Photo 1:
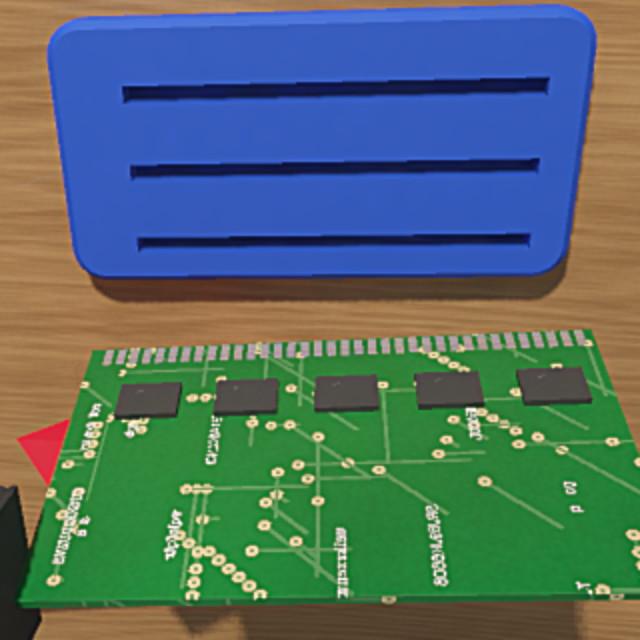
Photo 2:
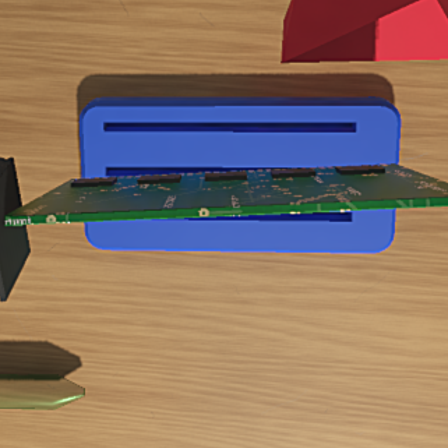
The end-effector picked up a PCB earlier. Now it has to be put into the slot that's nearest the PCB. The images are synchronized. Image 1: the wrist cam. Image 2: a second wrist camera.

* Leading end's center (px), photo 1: (335, 343)
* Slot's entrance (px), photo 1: (331, 243)
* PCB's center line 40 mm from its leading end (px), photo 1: (338, 548)
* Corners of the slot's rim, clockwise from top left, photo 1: (137, 237), (530, 233), (528, 249), (138, 252)
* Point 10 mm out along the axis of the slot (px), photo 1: (331, 261)
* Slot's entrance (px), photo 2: (228, 127)
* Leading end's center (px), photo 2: (231, 174)
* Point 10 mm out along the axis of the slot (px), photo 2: (229, 135)
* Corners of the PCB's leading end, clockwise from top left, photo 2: (78, 178), (387, 163), (387, 170), (79, 185)
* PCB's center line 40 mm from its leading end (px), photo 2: (237, 202)
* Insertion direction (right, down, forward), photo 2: [0.06, -0.20, 0.98]
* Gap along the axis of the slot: 45.2 mm
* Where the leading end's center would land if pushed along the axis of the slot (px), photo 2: (228, 126)
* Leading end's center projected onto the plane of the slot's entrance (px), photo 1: (331, 244)

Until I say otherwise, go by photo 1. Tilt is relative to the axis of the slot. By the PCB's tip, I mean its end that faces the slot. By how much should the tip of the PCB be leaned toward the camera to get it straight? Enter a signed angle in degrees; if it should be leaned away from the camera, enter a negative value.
-12°

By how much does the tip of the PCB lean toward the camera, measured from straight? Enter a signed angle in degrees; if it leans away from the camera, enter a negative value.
12°

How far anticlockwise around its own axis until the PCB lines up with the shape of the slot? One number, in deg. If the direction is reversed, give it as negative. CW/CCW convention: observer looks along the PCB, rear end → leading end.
-3

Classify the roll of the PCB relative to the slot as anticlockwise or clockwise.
Anticlockwise

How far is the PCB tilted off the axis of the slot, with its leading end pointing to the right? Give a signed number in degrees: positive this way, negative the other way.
1

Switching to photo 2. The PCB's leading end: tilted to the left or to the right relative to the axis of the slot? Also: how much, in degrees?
0 degrees

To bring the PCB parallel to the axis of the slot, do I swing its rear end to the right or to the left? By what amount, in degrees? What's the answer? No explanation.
0 degrees
